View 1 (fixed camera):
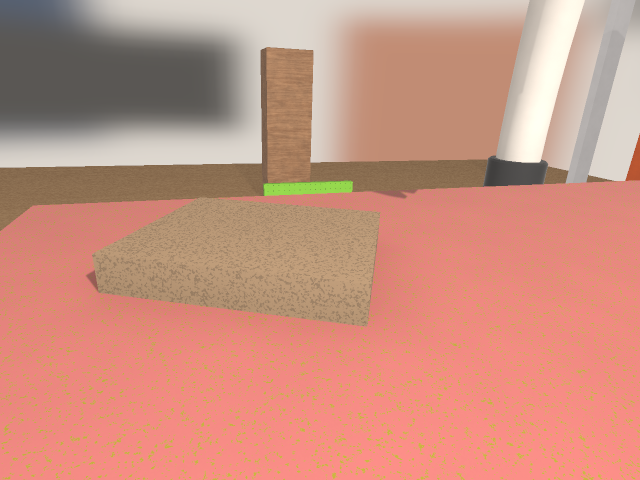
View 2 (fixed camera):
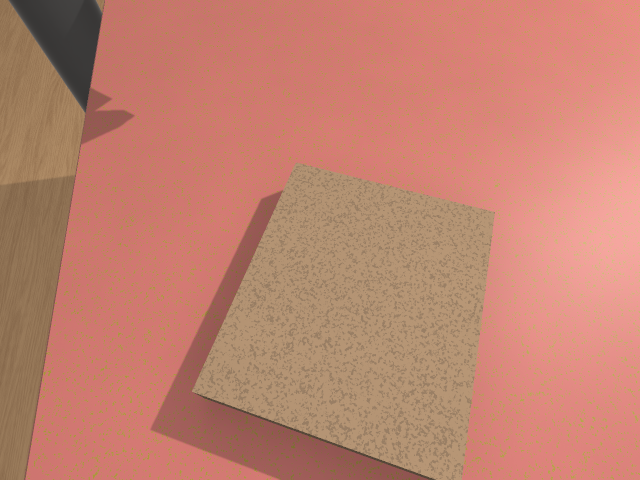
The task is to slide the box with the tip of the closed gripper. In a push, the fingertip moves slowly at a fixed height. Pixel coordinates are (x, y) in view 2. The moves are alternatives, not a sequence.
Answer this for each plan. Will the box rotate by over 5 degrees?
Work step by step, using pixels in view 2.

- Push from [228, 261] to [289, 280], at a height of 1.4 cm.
Center of mass: [359, 299]
Looking along the push, its line passes 0.2 cm right of the center of mass.
That leaves almost no lever to turn it.
Answer: No

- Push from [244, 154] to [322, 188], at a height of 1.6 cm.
Center of mass: [359, 299]
Looking along the push, its line passes 5.8 cm left of the center of mass.
Pushing on the left turns it clockwise.
Answer: Yes

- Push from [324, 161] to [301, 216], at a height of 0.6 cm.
Center of mass: [359, 299]
Looking along the push, its line passes 5.2 cm right of the center of mass.
Pushing on the right turns it counterclockwise.
Answer: Yes
